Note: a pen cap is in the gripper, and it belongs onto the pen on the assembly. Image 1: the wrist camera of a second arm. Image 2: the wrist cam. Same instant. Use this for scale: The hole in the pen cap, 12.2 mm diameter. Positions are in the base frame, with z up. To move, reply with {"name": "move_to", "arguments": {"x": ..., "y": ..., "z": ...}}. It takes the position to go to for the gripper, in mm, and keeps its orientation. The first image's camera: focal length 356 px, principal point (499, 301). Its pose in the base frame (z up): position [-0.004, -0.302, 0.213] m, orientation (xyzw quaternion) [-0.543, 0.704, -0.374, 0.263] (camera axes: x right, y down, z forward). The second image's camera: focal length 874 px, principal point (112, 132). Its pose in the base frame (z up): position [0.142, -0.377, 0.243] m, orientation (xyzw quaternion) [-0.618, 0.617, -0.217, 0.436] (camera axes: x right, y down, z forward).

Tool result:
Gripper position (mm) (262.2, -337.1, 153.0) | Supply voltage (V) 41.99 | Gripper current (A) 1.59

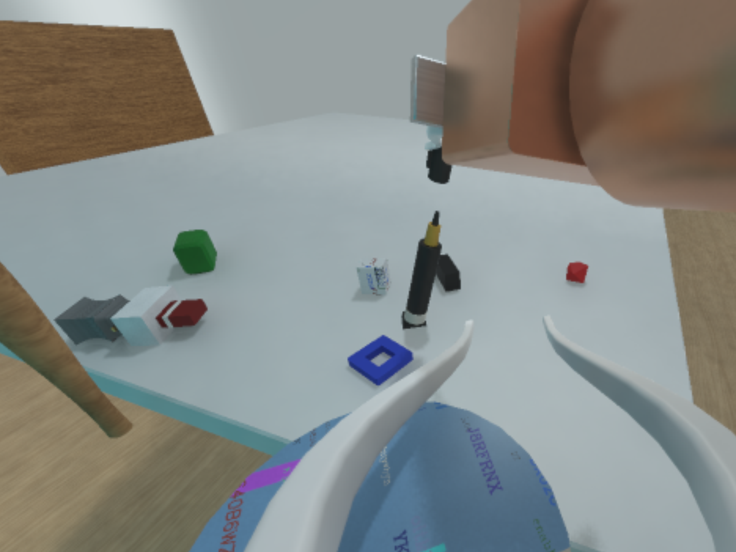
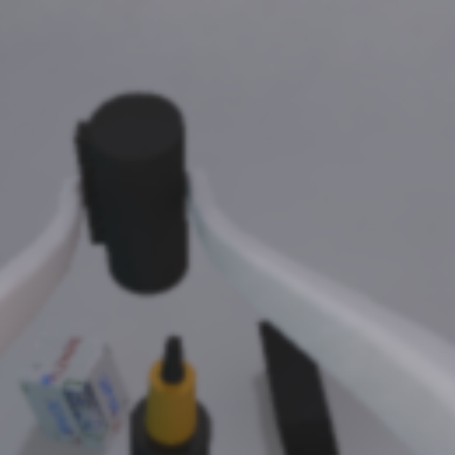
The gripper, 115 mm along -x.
{"name": "move_to", "arguments": {"x": 147.2, "y": -337.1, "z": 153.0}}
